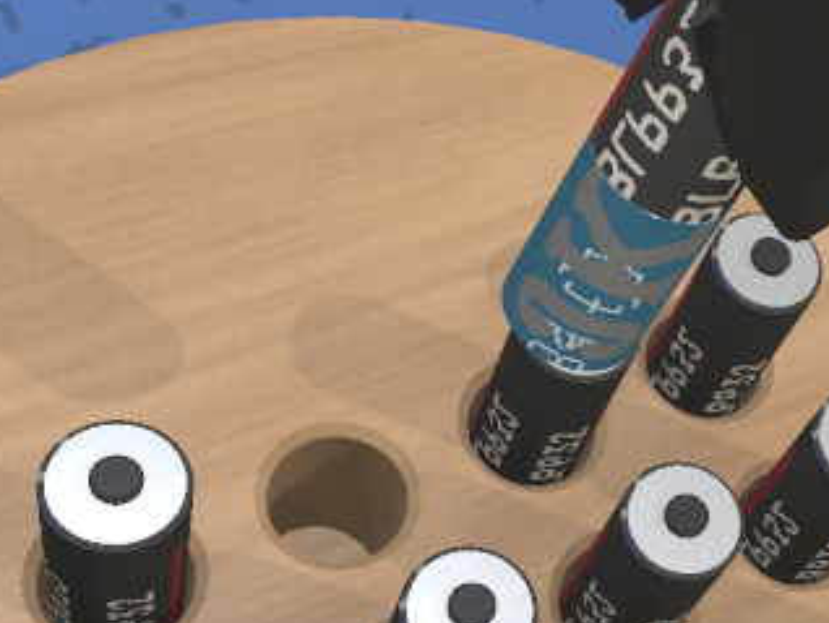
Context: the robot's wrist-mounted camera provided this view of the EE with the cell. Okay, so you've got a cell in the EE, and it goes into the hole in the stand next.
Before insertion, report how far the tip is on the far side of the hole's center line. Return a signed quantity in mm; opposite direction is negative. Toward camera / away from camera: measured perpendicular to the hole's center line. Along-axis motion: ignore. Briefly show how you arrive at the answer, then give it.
Tip at (569,315), hole at (339,494)
Gap along the axis ≈ 37.4 mm
Pushed straight in, it lands at (483,502)
Its miss has a component of 36.3 px to the far side
Scale that way ≈ 10.4 px/mm
Offset = 36.3 / 10.4 = 3.5 mm
Answer: 3.5
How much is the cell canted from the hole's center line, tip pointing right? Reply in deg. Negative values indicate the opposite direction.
-6
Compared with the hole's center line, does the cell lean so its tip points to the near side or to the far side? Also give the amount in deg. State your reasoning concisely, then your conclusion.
Tip at (569,315)
20 mm back along its center line: (680,139)
If it were straight, that would be at (634,172)
The difference has a component of 51.5 px to the far side
At about 12.55 px/mm, that's 51.5 / 12.55 = 4.1 mm
Its tail end leans asin(4.1 / 20) = 12° that way, so its tip points to the near side
Answer: 12° to the near side
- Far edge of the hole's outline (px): (362,436)
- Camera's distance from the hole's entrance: 16.3 cm
